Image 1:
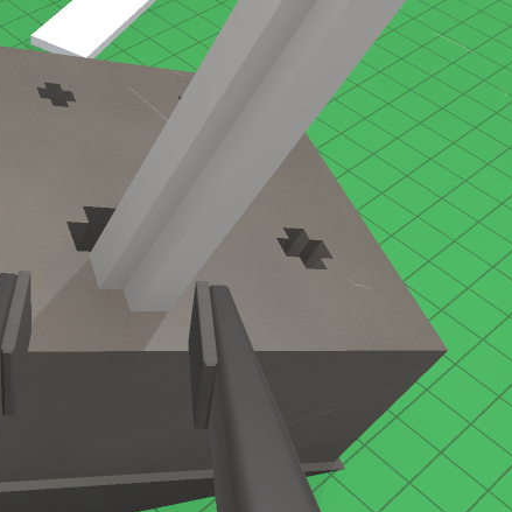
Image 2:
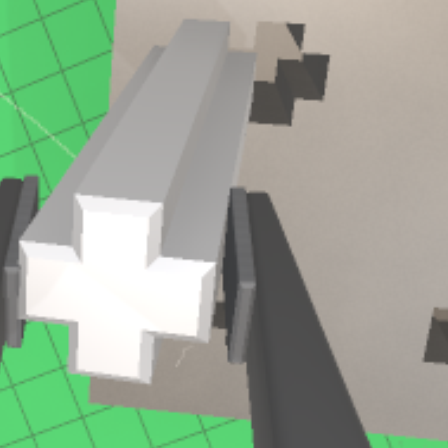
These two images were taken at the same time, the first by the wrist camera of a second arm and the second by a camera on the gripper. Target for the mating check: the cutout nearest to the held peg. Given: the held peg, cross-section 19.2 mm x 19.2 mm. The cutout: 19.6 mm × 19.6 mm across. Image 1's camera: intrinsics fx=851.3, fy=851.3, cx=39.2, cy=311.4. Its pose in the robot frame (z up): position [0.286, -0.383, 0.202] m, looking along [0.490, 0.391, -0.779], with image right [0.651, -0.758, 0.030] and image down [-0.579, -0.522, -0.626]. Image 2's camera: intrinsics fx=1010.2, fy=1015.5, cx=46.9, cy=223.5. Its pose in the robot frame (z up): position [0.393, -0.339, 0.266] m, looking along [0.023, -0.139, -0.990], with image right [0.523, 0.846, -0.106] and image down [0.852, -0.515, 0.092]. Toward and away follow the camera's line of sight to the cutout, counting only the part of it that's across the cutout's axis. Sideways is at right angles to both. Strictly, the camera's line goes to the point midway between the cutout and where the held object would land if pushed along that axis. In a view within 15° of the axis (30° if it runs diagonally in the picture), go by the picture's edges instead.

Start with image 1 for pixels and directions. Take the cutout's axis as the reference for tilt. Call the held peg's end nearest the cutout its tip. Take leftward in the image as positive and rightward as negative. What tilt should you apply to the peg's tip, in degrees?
-3.7°
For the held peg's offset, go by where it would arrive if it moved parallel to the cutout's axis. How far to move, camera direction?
11 mm away from the camera.
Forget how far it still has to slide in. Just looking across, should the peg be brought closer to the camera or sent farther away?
farther away
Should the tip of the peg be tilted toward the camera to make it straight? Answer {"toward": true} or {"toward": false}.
{"toward": true}
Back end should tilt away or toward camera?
away
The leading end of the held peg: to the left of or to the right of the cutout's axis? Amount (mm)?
8 mm right
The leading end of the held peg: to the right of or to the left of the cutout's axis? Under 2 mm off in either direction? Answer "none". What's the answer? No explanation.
Right
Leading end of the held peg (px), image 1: (133, 276)
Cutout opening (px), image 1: (112, 238)
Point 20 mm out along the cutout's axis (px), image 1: (147, 168)
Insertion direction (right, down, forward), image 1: [-0.29, 0.65, 0.71]
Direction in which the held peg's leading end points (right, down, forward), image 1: [-0.32, 0.56, 0.76]
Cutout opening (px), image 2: (274, 74)
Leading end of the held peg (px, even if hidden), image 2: (203, 70)
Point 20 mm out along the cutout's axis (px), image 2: (284, 99)
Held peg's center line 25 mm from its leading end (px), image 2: (190, 101)
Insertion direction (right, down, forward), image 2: [0.12, -0.36, 0.93]
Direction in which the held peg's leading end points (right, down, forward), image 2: [0.23, -0.35, 0.91]
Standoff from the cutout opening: 3 mm
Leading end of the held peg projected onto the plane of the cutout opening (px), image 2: (203, 67)
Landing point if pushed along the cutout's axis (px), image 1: (129, 284)
